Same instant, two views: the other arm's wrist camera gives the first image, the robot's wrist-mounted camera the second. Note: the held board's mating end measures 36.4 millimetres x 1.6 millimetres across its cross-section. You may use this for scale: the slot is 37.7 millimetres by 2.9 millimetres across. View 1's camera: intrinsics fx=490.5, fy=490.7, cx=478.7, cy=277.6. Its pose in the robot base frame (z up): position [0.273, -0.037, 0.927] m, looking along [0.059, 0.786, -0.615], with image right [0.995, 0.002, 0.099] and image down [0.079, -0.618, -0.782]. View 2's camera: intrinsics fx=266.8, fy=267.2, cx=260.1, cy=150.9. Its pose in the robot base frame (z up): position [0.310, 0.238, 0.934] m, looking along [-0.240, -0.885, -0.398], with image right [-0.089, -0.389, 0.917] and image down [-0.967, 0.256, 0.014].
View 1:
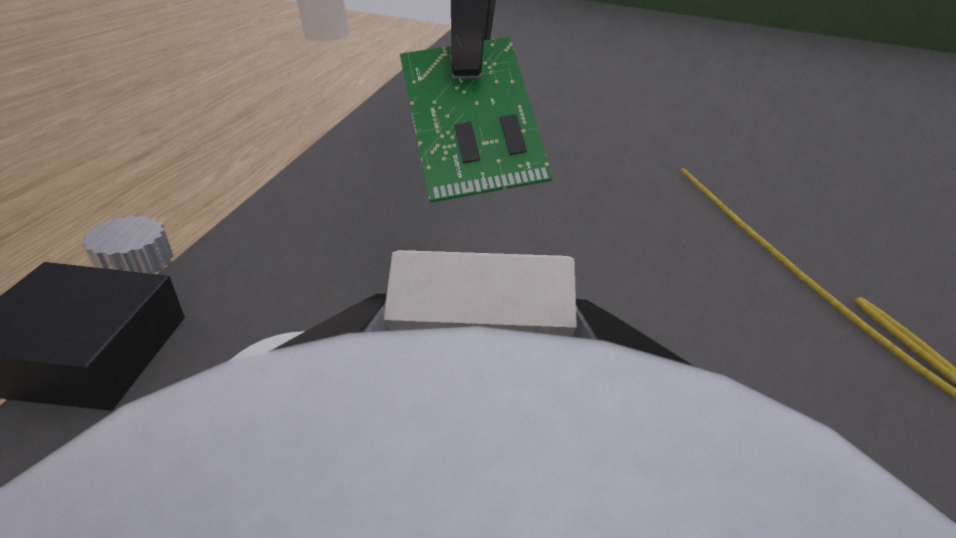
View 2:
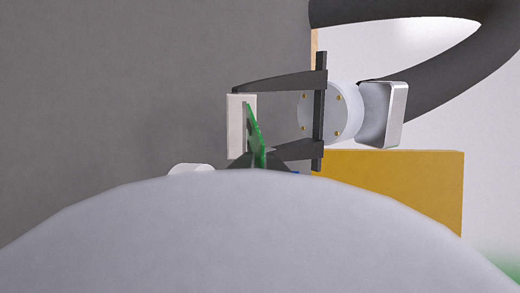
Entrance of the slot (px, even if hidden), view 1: [483, 265]
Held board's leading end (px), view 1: [491, 190]
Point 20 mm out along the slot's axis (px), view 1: [486, 202]
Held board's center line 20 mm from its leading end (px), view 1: [477, 133]
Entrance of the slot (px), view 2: [244, 128]
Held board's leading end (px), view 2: [247, 131]
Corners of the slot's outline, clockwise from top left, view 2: [242, 101], [246, 101], [246, 153], [242, 153]
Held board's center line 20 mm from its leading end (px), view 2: [252, 145]
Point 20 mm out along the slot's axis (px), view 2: [245, 132]
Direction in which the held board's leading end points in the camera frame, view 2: [-0.16, -0.47, 0.87]
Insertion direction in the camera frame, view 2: [-0.08, -0.23, 0.97]
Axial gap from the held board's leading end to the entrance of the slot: 23.2 mm
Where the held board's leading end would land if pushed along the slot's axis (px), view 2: [246, 126]
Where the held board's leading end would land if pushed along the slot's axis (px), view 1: [488, 262]
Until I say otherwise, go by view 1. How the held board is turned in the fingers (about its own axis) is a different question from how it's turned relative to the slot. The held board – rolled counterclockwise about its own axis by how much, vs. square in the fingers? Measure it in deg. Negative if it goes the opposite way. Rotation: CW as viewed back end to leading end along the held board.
+1.4
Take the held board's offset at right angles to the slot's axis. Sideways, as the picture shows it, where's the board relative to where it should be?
Too far right
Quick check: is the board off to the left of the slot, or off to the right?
It's off to the right.
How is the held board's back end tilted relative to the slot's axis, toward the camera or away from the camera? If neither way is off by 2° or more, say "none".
Toward
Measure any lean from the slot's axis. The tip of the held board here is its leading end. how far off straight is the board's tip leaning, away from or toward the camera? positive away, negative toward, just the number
+4.6°
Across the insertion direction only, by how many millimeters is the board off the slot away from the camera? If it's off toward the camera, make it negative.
-1.7 mm
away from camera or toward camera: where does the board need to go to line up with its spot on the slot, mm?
away from camera, 1.7 mm
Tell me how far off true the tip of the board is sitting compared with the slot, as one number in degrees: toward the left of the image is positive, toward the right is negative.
-14.9°
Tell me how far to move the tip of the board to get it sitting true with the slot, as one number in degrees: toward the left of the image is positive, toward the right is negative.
14.9°
